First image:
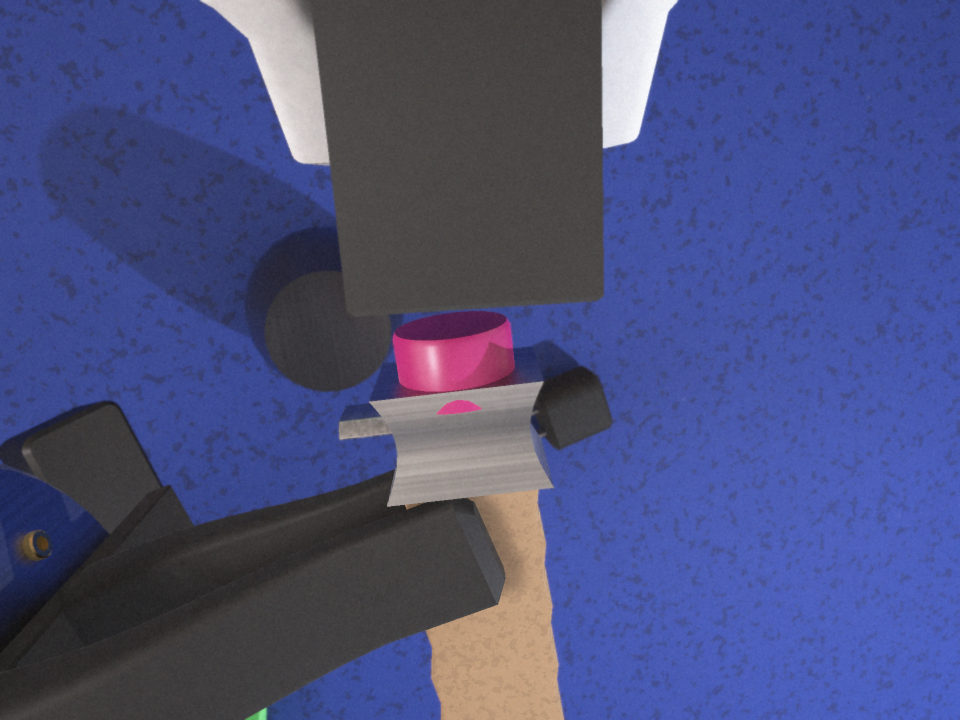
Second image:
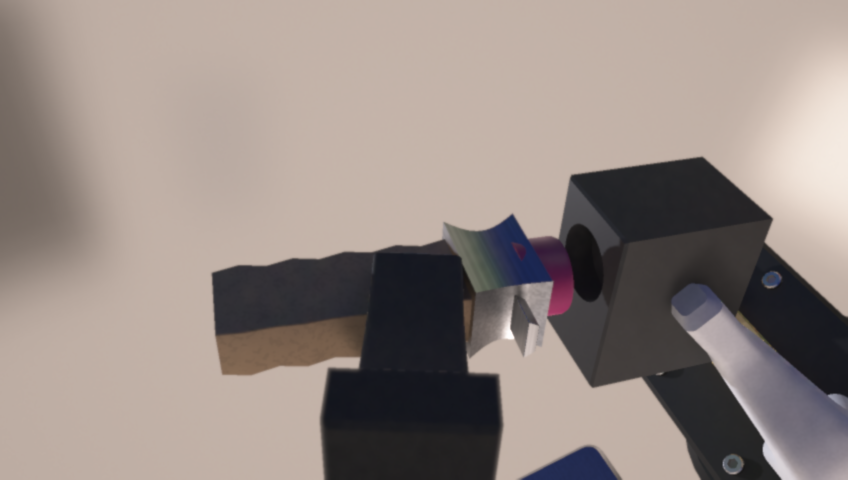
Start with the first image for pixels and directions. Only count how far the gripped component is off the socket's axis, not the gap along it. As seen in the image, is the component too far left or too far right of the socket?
Too far left

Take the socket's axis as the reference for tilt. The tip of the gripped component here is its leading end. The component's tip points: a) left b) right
a

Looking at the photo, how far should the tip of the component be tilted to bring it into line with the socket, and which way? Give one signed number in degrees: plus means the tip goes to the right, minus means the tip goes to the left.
3°

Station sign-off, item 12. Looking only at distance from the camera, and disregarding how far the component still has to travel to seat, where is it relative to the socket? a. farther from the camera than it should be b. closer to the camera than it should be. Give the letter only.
a

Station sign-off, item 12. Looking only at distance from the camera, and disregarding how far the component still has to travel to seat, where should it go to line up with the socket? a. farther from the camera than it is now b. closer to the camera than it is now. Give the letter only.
b

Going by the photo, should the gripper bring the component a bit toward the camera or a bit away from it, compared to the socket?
A bit toward the camera, 1.5 mm.
